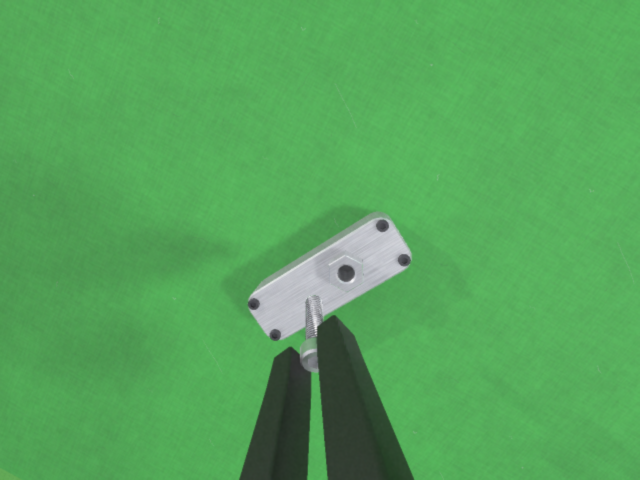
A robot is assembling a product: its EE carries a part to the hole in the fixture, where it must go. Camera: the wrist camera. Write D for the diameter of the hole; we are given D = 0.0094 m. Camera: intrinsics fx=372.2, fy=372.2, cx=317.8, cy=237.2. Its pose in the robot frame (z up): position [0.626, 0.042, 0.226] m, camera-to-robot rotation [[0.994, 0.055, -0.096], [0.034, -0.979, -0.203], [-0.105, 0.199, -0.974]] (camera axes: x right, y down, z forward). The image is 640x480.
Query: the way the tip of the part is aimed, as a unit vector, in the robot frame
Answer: [-0.15, 0.30, -0.94]
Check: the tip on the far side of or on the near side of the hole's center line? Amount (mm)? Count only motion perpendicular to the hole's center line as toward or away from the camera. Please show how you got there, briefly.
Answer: Tip at x=313, y=301, hole at x=346, y=274
Gap along the axis ≈ 29.9 mm
Pushed straight in, it lands at x=320, y=281
Its miss has a component of 12.5 px to the far side
Scale that way ≈ 1.79 px/mm
Offset = 12.5 / 1.79 = 7.0 mm
Final answer: 7.0 mm to the far side
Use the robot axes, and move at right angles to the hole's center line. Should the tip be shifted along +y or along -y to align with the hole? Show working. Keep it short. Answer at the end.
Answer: Move right ≈ 12.6 mm, along [0.99, -0.16, 0.00]
Move to the far side ≈ -7.0 mm, along [-0.16, -0.99, 0.00]
y: 12.6 × -0.16 + -7.0 × -0.99 = 4.9 mm
Final answer: +y
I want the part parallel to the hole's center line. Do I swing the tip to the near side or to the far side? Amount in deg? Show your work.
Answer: Tip at x=313, y=301
30 mm back along its center line: x=315, y=350
If it were straight, that would be at x=304, y=330
The difference has a component of 19.5 px to the far side
At about 2.39 px/mm, that's 19.5 / 2.39 = 8.2 mm
Its tail end leans asin(8.2 / 30) = 16° that way, so its tip points to the near side
Final answer: 16 degrees to the far side
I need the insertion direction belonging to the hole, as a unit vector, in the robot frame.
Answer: [0.00, 0.00, -1.00]
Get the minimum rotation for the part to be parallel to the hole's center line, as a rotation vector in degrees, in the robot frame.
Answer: [-18, -9, 0]
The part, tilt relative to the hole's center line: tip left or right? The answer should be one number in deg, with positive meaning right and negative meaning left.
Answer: -11
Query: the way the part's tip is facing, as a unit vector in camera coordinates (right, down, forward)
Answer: [-0.04, -0.49, 0.87]
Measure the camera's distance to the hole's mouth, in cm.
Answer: 19.9 cm
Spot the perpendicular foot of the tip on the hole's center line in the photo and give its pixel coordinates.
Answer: x=343, y=293
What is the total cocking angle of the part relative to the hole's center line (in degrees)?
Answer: 20
